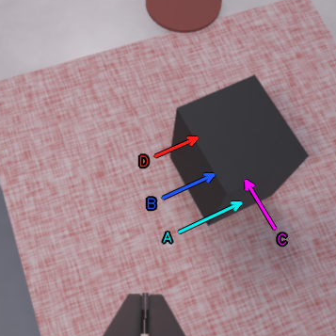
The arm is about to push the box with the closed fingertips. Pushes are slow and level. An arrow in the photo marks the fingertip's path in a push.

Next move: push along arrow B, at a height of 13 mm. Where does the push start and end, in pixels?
From [163, 197] to [213, 174]

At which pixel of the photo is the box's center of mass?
[229, 156]

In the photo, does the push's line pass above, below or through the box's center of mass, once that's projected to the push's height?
Through it

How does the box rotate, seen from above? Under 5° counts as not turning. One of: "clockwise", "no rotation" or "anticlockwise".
no rotation
